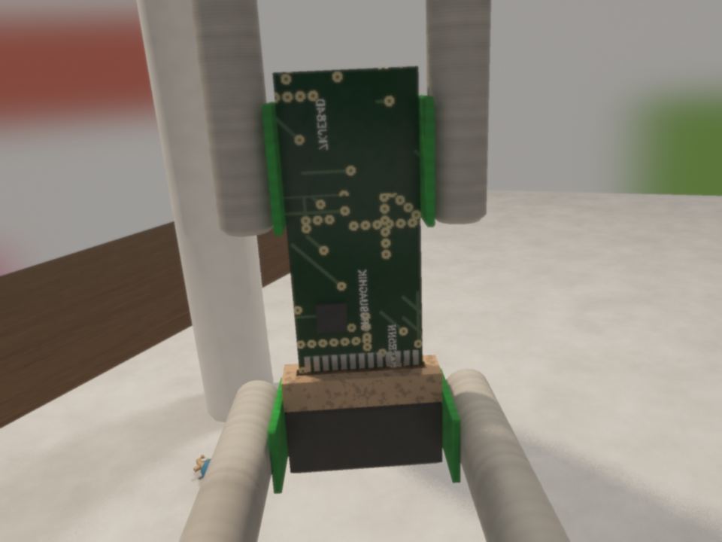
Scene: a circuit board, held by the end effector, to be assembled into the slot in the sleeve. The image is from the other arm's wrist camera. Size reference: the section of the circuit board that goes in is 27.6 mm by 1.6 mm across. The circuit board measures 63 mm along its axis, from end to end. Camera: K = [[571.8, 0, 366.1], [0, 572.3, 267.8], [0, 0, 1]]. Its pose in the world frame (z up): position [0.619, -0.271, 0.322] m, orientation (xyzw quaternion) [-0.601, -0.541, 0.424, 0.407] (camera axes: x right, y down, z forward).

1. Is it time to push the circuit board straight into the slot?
Yes. It's lined up and straight, so slide it straight in.
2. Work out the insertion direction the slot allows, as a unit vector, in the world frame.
[0.00, -0.03, -1.00]
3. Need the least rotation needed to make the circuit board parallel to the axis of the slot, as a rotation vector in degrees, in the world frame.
[0, 0, 0]
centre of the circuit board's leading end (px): x=361, y=368
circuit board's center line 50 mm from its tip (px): x=349, y=140
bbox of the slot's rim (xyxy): [295, 361, 426, 376]
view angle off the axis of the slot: 62 degrees
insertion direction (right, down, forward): [0.04, 0.95, 0.31]
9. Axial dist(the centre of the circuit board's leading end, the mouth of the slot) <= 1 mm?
yes
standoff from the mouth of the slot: 0 mm
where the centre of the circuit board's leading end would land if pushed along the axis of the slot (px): x=361, y=368
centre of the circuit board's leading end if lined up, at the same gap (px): x=361, y=368
